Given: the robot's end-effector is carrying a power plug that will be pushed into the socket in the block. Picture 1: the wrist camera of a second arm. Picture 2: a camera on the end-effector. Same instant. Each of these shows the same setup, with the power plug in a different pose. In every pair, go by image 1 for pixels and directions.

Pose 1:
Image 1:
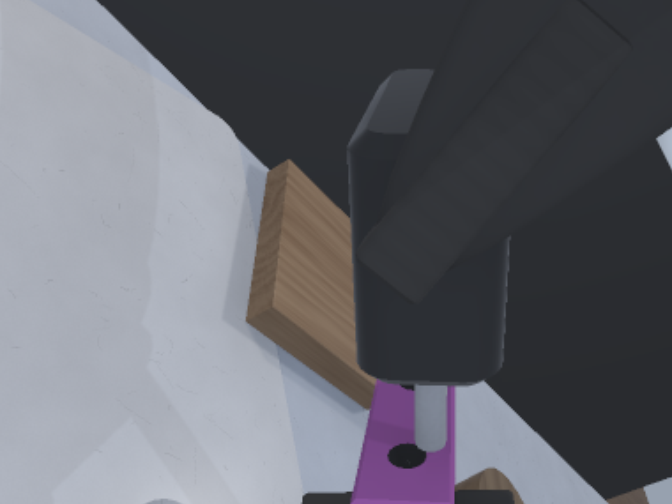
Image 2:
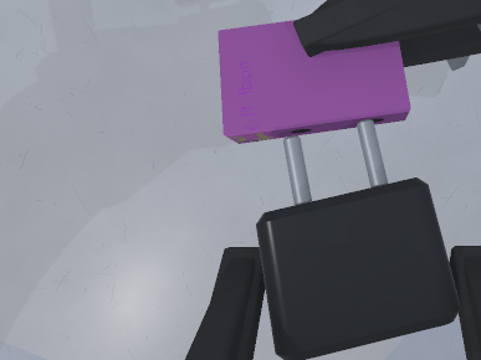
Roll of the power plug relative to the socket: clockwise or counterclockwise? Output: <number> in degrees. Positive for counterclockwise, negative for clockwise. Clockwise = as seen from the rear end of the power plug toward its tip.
0
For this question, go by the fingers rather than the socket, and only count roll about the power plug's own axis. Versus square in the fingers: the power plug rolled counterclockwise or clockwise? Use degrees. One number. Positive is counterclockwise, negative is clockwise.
0
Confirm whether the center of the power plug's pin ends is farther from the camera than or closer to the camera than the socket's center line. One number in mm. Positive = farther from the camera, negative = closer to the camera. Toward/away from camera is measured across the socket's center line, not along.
2.3
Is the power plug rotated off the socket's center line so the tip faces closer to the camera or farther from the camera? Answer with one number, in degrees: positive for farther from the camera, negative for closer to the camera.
5
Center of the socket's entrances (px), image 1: [411, 415]
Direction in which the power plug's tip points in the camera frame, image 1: [0.00, 0.92, 0.39]
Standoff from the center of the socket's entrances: 1.1 mm

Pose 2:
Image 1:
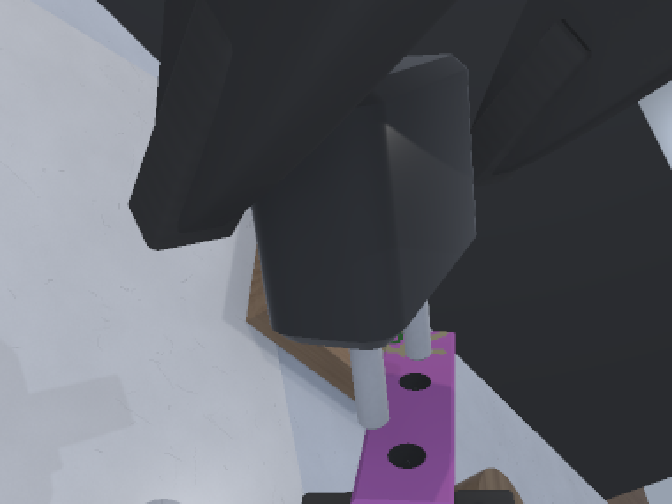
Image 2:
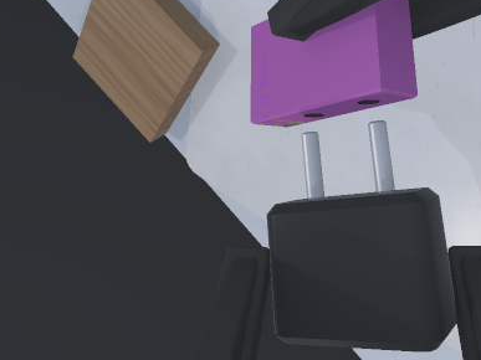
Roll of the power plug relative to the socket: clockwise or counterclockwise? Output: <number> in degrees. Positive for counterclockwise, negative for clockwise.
-16
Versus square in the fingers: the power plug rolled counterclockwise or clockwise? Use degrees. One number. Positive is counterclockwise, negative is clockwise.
25
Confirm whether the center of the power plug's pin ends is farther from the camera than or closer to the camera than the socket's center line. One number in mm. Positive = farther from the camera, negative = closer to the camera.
1.7
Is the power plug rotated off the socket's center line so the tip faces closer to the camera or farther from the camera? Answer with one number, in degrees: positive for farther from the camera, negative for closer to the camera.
0
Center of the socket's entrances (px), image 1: [411, 415]
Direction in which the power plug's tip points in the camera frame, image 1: [0.08, 0.95, 0.30]
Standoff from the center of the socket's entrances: 4.0 mm

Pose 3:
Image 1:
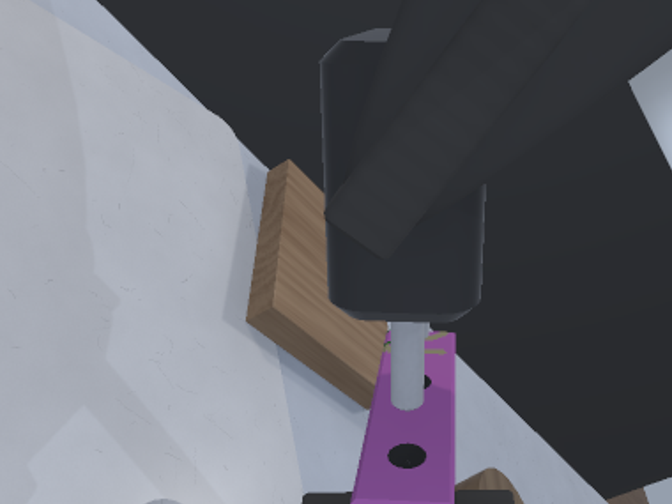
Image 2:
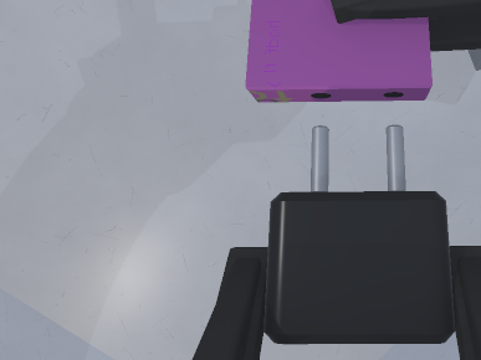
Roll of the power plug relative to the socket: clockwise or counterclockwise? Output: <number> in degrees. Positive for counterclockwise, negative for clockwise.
0
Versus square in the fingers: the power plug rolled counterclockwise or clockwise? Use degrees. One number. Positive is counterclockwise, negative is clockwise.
0
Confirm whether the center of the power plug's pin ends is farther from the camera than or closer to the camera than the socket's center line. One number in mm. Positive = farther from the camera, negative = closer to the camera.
0.0
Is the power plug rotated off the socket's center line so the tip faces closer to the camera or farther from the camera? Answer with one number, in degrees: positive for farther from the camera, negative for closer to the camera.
0
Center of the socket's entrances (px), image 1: [411, 415]
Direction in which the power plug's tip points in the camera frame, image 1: [-0.01, 0.95, 0.31]
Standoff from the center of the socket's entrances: 8.3 mm

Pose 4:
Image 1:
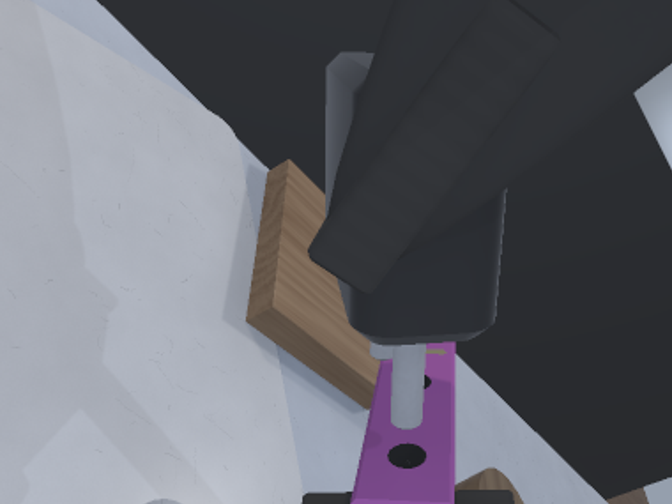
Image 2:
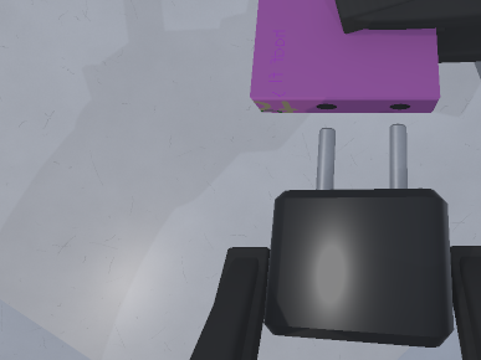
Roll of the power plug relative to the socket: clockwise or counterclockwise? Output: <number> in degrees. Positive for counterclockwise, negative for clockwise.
15
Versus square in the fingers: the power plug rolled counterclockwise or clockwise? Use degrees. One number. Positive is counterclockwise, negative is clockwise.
15
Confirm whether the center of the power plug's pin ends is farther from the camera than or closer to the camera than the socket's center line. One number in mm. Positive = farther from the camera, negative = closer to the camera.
0.5
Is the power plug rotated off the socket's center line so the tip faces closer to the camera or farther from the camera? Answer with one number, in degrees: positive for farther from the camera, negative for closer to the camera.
-1
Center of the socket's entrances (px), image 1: [411, 415]
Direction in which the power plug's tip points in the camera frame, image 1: [-0.05, 0.95, 0.29]
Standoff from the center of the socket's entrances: 4.8 mm

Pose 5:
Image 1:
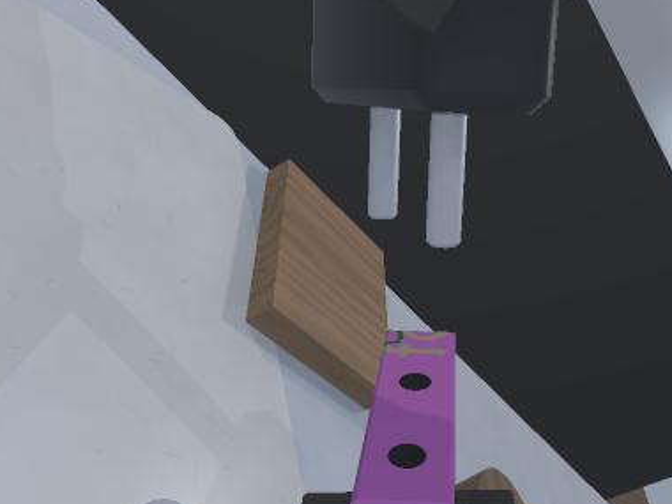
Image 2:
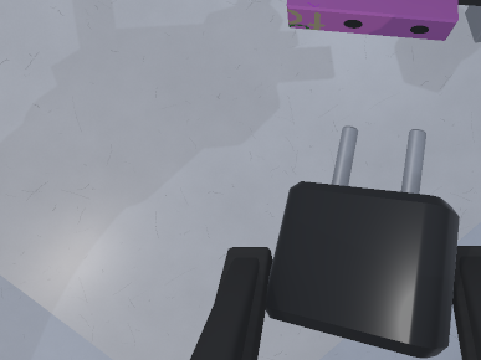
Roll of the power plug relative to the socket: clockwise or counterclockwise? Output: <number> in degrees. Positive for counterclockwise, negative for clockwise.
30
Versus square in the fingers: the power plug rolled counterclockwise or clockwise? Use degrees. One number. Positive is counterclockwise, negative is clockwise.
23
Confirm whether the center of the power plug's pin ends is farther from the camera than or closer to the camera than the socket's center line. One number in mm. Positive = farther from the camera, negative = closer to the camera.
0.0
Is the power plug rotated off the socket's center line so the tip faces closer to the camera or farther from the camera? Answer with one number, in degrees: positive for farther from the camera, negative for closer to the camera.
-7
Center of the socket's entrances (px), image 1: [411, 415]
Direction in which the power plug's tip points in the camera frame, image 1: [-0.04, 0.98, 0.19]
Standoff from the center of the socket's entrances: 29.7 mm
